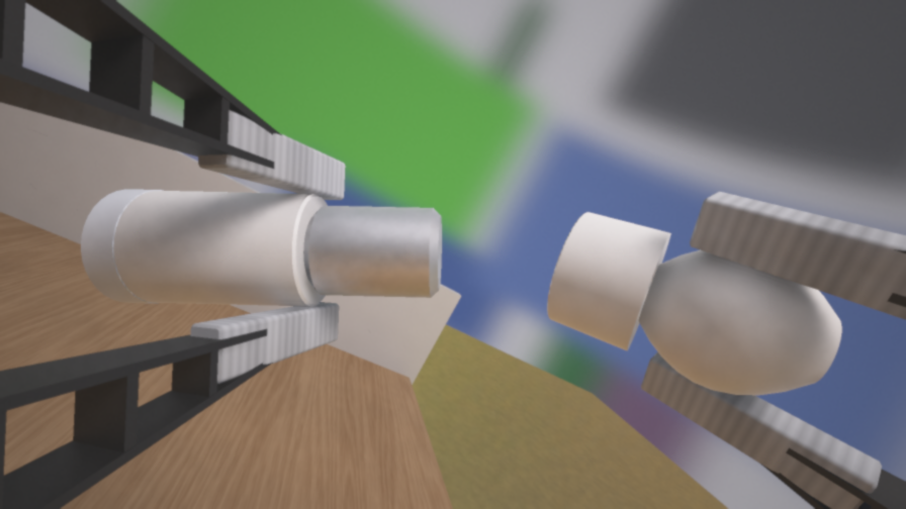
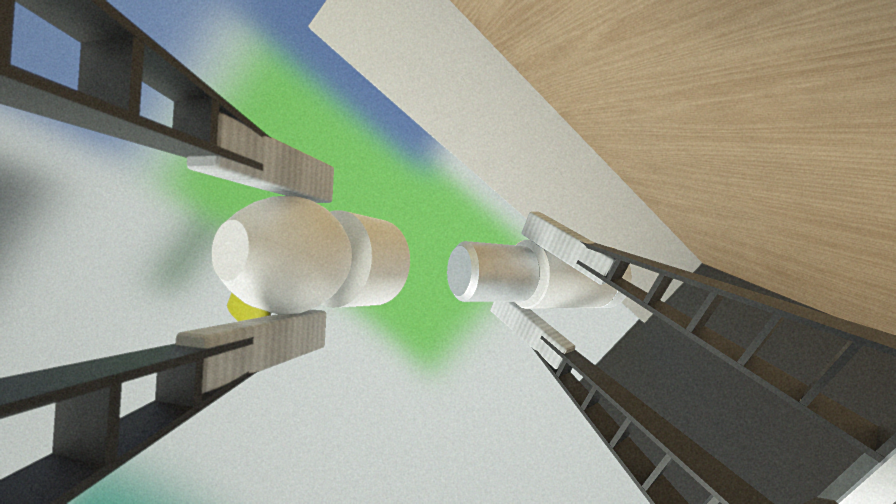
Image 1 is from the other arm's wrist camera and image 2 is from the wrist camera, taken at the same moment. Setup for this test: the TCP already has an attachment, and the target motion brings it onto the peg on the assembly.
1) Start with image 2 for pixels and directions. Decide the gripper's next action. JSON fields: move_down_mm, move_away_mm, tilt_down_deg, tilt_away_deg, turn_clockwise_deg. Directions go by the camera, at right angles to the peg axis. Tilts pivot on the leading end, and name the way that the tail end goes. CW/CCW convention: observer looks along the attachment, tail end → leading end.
{"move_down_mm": 1.9, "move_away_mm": 2.3, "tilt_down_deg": 1, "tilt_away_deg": 34, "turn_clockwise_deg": 0}
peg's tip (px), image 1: x=440, y=253
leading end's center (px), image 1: x=570, y=266
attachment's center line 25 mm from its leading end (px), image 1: x=675, y=301
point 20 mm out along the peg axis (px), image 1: x=515, y=254
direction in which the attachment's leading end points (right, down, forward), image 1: [-0.82, -0.31, 0.48]
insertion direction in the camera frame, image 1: [-1.00, -0.02, 0.01]
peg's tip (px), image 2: x=458, y=270
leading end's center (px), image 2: x=375, y=261
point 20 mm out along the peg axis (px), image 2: x=410, y=268
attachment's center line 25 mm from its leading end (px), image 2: x=318, y=257
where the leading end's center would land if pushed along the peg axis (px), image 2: x=461, y=266
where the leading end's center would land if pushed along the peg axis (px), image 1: x=439, y=263
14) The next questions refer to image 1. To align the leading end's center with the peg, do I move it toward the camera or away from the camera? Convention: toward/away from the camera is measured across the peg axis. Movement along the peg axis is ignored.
away
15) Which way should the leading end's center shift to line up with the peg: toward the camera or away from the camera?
away
